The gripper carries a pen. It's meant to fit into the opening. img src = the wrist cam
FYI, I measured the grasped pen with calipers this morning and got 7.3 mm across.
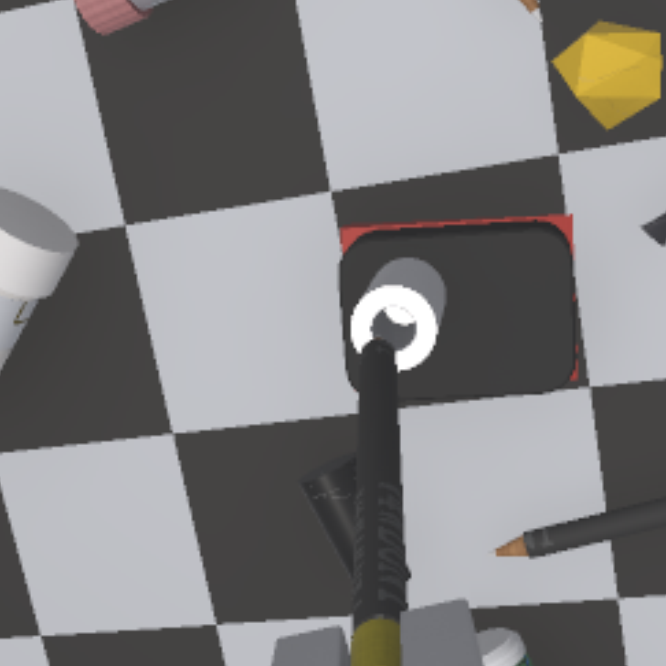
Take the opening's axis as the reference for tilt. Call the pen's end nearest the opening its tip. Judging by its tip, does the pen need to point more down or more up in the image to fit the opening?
down
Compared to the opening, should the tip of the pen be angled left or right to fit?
Right.
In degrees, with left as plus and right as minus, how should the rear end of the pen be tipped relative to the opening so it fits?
+5.8°
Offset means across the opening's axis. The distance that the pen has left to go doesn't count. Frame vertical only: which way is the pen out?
Toward the bottom
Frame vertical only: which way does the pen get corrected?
Toward the top
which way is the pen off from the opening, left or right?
left
